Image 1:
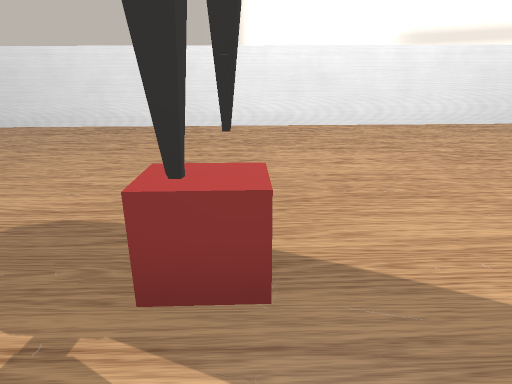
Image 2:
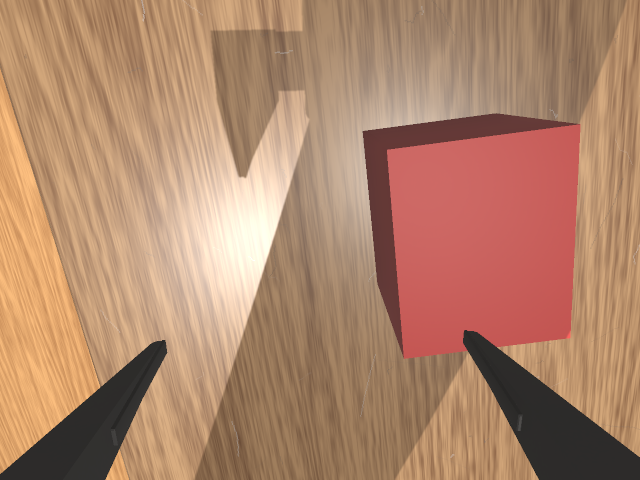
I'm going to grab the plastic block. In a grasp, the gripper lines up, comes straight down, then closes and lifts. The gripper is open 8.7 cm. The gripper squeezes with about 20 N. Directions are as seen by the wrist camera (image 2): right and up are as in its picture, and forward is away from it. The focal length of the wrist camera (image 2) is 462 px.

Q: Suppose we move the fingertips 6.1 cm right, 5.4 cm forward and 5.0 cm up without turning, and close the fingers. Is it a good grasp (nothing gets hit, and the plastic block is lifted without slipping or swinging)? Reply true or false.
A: true

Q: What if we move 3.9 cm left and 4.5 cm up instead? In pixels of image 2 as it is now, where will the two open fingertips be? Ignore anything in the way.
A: (34, 190) and (332, 182)

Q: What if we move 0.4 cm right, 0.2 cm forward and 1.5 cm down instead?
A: (183, 393) and (474, 383)

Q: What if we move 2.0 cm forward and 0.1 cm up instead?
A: (186, 330) and (444, 321)

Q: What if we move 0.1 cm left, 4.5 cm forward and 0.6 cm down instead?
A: (203, 335) and (426, 328)

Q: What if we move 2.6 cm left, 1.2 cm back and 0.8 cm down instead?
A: (55, 387) and (382, 376)

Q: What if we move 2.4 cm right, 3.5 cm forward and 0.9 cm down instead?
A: (262, 348) and (497, 341)

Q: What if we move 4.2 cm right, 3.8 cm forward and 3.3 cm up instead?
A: (311, 235) and (541, 229)

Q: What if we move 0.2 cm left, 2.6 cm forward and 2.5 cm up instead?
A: (187, 258) and (435, 250)
